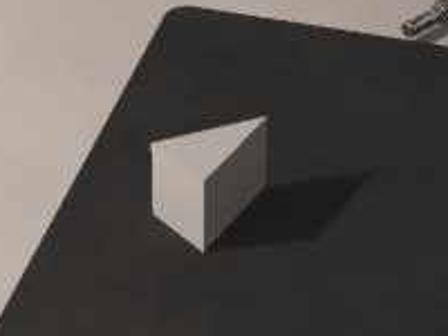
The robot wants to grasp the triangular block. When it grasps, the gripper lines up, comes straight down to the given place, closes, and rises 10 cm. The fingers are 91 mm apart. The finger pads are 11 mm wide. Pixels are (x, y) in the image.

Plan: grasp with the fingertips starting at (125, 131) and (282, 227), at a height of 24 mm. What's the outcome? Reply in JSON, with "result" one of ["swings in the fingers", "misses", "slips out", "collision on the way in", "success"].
{"result": "success"}
